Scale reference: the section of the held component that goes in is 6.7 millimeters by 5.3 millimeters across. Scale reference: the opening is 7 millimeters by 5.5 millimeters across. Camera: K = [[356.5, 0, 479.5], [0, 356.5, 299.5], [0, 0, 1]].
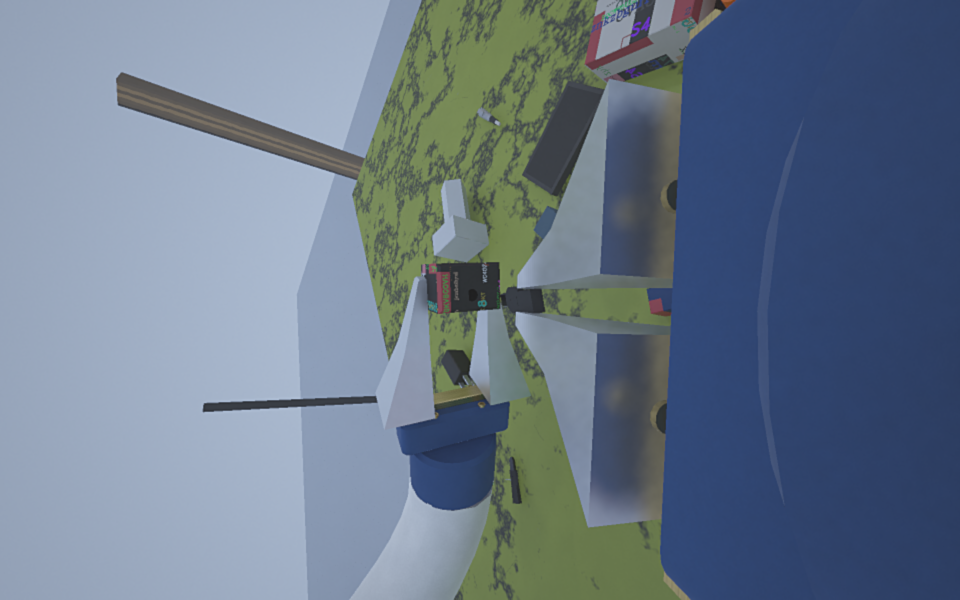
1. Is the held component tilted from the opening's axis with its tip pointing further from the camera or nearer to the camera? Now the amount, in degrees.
10.2° further
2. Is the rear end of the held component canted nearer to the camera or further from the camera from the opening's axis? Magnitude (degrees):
10.2° nearer
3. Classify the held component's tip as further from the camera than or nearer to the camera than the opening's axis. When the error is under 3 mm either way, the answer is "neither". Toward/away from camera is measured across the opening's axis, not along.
further
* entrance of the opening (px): (472, 295)
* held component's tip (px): (502, 299)
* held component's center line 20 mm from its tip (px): (515, 300)
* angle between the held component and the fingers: 0.0°
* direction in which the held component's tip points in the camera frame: [-0.23, -0.01, 0.97]
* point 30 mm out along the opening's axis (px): (494, 298)
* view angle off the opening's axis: 22.0°
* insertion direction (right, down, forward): [-0.39, -0.07, 0.92]
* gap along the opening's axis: 25.4 mm
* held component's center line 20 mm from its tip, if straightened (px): (522, 302)
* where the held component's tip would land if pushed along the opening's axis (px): (482, 296)
